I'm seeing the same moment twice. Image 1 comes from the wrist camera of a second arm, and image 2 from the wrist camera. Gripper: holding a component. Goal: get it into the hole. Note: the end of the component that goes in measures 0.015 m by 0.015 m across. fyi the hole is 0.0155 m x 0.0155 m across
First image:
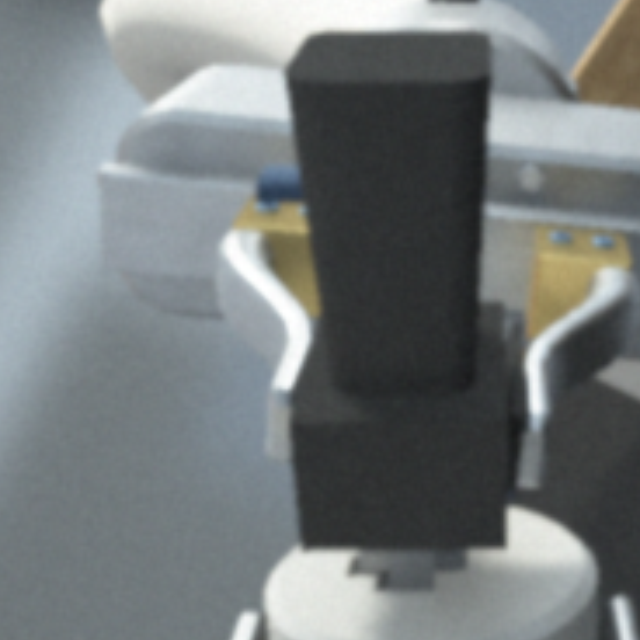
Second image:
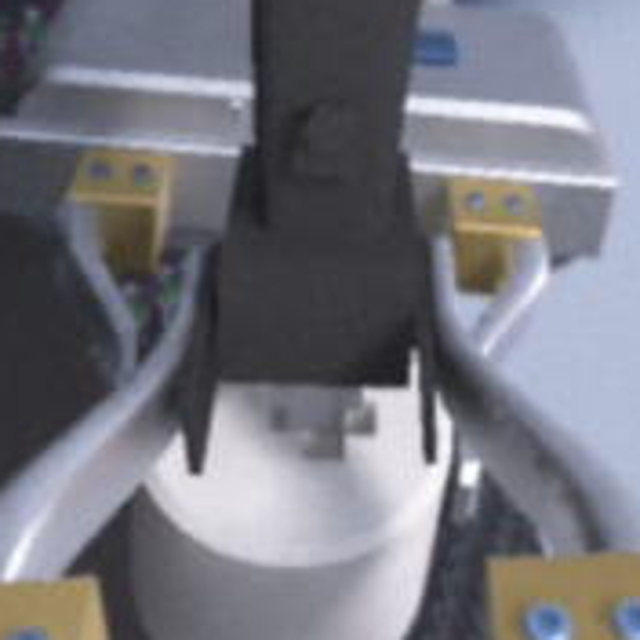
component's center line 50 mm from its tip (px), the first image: (401, 231)
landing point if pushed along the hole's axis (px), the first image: (416, 568)
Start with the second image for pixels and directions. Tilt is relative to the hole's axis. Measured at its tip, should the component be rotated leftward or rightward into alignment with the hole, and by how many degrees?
Leftward, 3°
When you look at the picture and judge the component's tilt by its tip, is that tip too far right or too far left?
The tip is too far right.
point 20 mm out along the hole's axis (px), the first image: (393, 433)
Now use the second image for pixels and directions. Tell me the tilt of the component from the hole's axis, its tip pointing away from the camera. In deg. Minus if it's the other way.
-12
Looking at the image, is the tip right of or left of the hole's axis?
left
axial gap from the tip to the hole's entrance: 2 mm
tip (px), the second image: (311, 396)
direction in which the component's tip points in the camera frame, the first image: [0.00, 0.89, 0.45]
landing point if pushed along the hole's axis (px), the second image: (310, 404)
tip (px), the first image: (415, 557)
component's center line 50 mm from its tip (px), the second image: (330, 84)
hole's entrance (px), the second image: (324, 415)
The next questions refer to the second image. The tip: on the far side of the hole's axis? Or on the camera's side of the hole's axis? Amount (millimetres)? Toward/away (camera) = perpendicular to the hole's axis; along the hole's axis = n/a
far side, 2 mm
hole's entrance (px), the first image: (402, 563)
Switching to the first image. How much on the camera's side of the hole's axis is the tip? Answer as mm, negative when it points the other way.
2
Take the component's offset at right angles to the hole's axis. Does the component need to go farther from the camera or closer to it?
Farther from the camera, by 2 mm.
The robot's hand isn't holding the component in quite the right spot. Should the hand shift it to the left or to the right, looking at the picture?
It should shift it to the left.
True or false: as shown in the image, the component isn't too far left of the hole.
True
